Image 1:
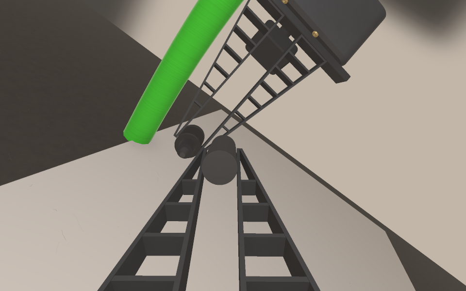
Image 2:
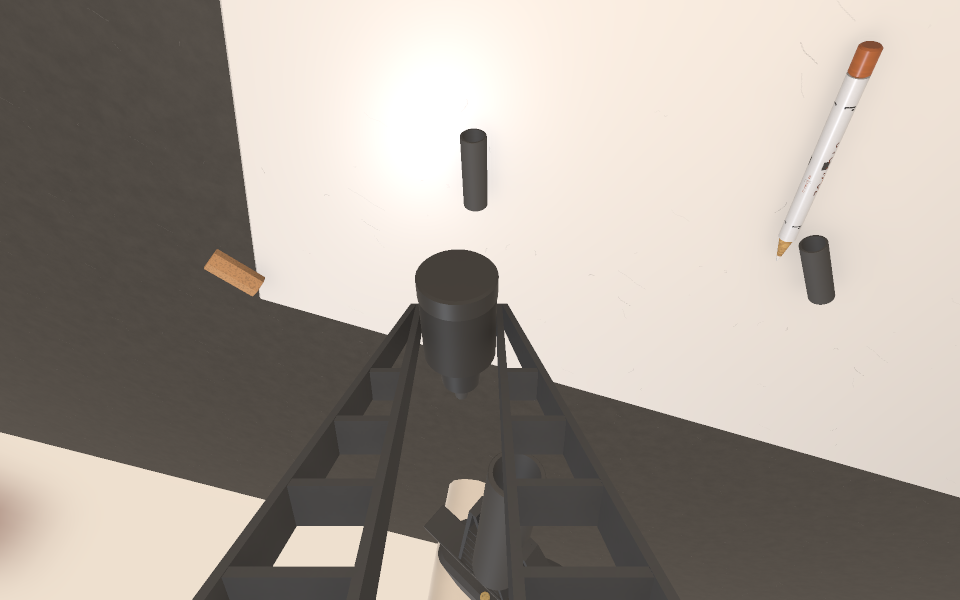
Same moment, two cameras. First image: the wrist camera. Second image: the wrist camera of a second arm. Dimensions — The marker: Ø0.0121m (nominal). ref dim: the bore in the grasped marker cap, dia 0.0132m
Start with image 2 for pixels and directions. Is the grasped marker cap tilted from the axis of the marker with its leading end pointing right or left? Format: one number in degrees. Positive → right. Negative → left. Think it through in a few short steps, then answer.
Leading end at (517,473)
50 mm back along its center line: (496,563)
If it were straight, that would be at (509,547)
The difference has a component of 13.2 px left
At about 3.03 px/mm, that's 13.2 / 3.03 = 4.4 mm
Its back end leans asin(4.4 / 50) = 5° that way, so its leading end points right
Final answer: +5
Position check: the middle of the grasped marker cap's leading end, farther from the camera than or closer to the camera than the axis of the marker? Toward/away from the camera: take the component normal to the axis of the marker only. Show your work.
Image 2: leading end at (517,473), marker at (461,394)
Image 1: leading end at (223,147), marker at (182,155)
Let g be the gap along the axis, d the offset away from image 2's camera, and s the offset to the right in image 2
s ≈ 16.1 mm
In image 2 it looks 21.7 mm out along the axis: 0.59 g - 0.81 d + 0.07 s = 21.7
In image 1 it looks -16.4 mm out along the axis: 0.38 g + 0.9 d + 0.19 s = -16.4
Solving: g = 3.3 mm, d = -23.0 mm
Final answer: closer
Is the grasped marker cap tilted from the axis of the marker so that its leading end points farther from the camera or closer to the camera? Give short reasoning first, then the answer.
Leading end at (517,473)
50 mm back along its center line: (496,563)
If it were straight, that would be at (509,547)
The difference has a component of 16.4 px closer to the camera
At about 3.14 px/mm, that's 16.4 / 3.14 = 5.2 mm
Its back end leans asin(5.2 / 50) = 6° that way, so its leading end points farther from the camera
Final answer: farther
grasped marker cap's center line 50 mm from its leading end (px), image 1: (219,167)
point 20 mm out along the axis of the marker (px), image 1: (176,166)
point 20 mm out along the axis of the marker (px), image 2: (463,431)
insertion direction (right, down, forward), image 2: [0.00, -0.72, -0.69]
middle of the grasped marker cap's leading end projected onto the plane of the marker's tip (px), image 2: (517,467)
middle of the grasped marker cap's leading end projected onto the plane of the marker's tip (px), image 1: (223,145)
